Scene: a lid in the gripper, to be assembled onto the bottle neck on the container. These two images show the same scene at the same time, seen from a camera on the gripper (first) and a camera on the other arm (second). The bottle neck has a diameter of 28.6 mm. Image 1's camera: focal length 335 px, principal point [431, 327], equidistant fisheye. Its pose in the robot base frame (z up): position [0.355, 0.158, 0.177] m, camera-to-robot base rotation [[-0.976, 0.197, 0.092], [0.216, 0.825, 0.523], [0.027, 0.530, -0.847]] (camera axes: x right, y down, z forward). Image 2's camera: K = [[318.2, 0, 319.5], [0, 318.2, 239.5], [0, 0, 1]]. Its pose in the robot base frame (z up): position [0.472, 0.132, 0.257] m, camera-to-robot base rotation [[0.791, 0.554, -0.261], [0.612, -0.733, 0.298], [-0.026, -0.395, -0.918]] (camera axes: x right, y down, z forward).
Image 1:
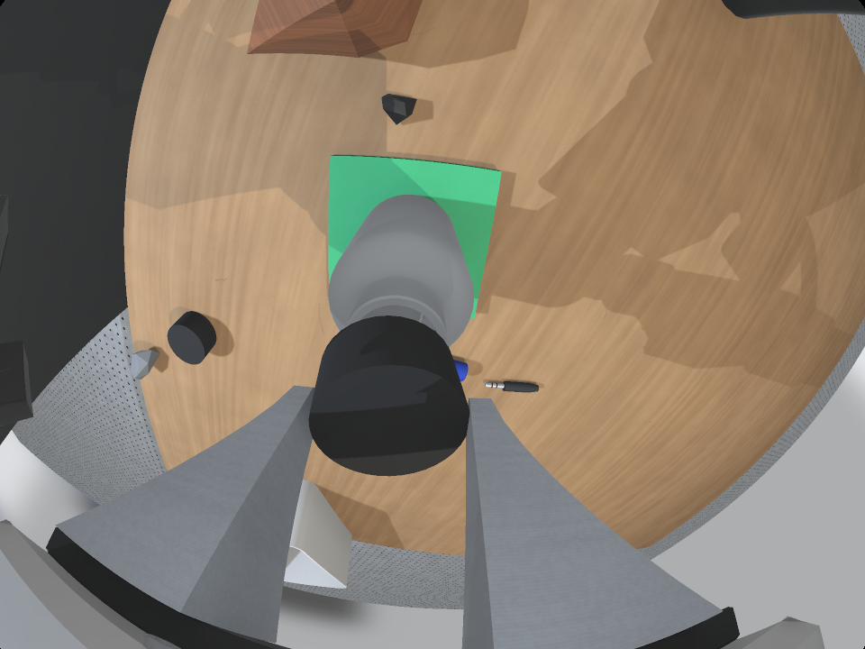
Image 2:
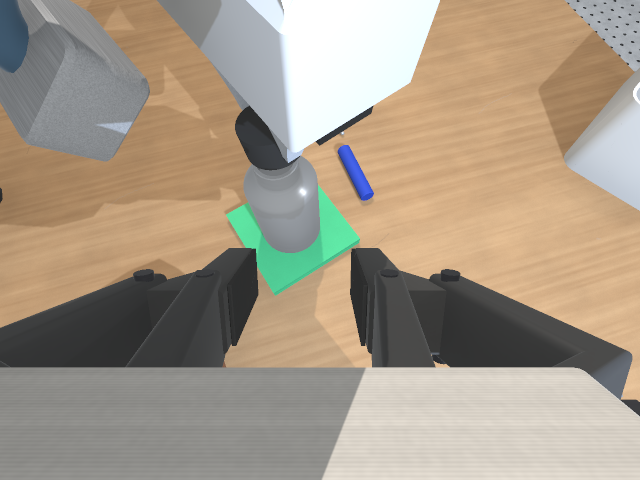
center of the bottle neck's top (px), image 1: [395, 342]
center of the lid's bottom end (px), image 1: [387, 374]
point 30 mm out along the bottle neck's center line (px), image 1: [387, 425]
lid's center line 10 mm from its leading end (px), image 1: [388, 401]
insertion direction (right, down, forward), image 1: [-0.03, -0.53, 0.85]
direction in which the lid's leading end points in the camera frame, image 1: [-0.13, -0.50, 0.86]
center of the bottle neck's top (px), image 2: [274, 159]
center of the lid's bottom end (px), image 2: [275, 146]
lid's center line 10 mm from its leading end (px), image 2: [271, 133]
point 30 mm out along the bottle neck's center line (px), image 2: [265, 123]
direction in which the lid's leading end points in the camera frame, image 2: [0.12, 0.45, 0.89]
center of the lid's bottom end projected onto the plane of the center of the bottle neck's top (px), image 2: [278, 159]
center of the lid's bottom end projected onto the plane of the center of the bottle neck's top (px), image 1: [390, 347]
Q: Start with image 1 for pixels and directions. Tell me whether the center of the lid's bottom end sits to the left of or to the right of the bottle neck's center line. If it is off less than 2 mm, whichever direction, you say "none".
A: none
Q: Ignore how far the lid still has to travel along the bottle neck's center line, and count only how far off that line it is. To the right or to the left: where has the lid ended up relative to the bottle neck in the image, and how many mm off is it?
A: To the left, 1 mm
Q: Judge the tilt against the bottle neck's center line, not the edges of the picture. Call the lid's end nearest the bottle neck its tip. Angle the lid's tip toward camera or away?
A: toward
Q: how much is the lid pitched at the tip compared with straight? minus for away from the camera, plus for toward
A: -3°
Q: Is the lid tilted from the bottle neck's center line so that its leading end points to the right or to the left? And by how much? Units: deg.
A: 6° left
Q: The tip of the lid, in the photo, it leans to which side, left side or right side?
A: left
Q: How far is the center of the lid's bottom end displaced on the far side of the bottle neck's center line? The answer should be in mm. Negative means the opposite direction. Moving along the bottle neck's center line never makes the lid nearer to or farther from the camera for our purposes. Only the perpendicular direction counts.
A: 2
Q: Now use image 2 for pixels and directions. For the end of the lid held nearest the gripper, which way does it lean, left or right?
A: left
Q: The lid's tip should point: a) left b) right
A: a
